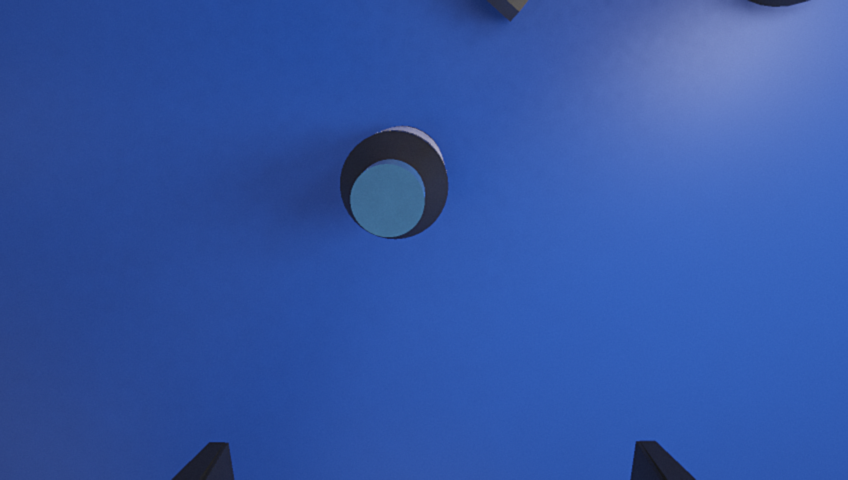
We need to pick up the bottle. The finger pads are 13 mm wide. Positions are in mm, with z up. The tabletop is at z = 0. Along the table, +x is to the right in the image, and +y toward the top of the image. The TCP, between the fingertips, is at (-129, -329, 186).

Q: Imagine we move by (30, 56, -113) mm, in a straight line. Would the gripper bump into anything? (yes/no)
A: yes

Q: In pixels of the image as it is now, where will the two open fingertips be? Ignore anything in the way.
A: (386, 177) and (604, 174)

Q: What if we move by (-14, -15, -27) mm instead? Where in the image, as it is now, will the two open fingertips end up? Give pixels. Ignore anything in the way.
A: (231, 437) and (545, 436)
